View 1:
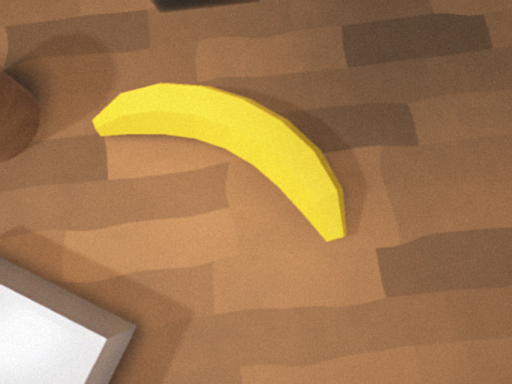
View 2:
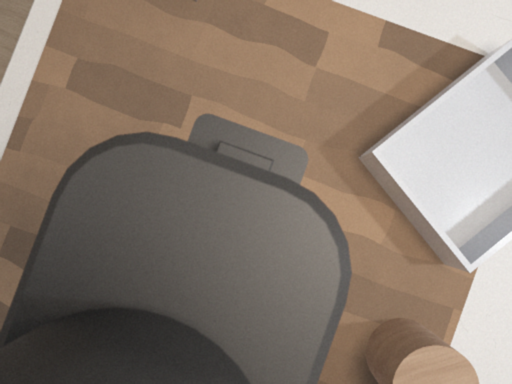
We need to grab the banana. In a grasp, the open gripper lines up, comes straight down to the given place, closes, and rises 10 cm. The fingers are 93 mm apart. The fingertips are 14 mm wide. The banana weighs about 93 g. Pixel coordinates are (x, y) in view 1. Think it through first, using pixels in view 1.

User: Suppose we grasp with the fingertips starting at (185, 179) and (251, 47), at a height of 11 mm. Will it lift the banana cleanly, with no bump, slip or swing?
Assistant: Way in: clear.
The fingers overlap it by 18 mm from their tips.
Width at the pads: 33 mm
Once gripped, the pads press on it head-on.
Weight: about 93 g
Center of mass: (231, 136), 16 mm horizontally from the middle of where it's gripped
The pads can hold that.
Answer: Yes
